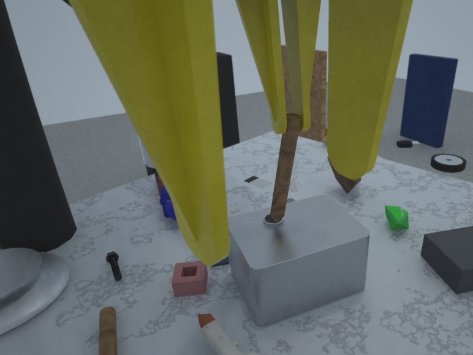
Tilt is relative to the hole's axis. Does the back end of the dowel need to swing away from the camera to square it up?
Yes

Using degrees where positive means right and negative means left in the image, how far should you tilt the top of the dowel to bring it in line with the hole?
-10°

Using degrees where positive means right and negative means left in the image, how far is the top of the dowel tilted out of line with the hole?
10°

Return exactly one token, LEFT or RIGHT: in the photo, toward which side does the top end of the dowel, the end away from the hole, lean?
RIGHT

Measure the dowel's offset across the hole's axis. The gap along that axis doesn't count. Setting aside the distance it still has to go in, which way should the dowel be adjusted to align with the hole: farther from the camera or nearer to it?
Farther

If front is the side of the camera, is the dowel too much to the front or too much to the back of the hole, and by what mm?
Too much to the front, 6 mm.

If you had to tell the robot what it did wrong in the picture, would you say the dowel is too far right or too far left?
I'd say it's too far right.
